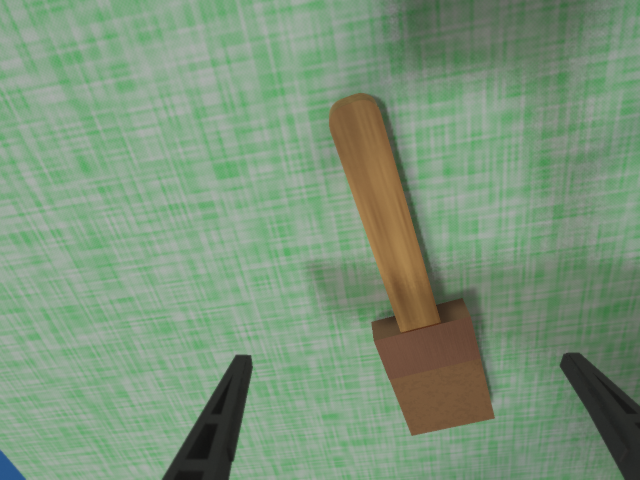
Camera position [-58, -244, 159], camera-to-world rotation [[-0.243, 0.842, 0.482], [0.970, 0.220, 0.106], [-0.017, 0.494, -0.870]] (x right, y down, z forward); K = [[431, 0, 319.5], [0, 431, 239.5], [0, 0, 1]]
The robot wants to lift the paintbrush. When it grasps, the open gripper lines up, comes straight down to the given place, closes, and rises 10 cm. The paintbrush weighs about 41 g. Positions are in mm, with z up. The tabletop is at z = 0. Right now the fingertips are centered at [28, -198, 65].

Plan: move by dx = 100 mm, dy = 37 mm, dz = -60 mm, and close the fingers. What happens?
A finger catches its edge, and pushes it aside.

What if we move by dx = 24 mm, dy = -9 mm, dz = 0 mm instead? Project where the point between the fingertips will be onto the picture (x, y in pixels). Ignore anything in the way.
[353, 408]

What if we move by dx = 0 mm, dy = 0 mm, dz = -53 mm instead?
[384, 263]

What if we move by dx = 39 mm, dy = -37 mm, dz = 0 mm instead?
[259, 422]

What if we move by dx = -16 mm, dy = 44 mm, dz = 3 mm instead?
[574, 359]

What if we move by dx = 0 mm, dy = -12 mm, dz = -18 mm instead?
[360, 312]

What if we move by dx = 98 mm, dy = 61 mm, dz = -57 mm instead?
[433, 432]

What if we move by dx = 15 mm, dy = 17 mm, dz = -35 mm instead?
[418, 329]

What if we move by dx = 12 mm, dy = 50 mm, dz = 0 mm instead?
[538, 416]
